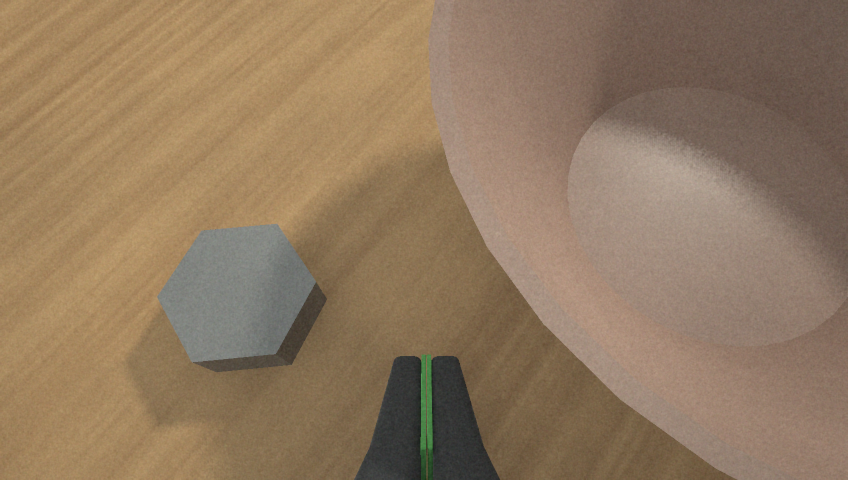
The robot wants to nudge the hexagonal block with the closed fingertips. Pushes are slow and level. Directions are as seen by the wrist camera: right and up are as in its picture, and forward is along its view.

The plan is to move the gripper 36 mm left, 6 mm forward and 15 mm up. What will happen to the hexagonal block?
It slides along with almost no turn.
